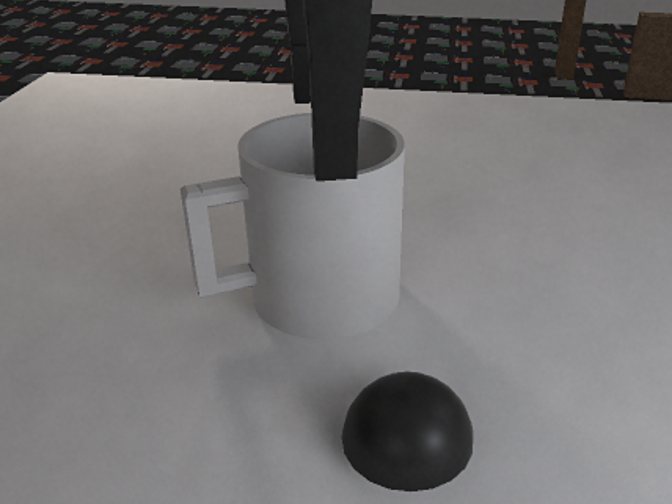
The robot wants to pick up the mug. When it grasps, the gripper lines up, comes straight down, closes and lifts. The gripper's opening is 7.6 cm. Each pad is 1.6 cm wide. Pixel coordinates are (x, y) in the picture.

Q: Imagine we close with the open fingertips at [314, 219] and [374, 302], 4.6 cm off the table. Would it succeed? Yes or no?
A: Yes
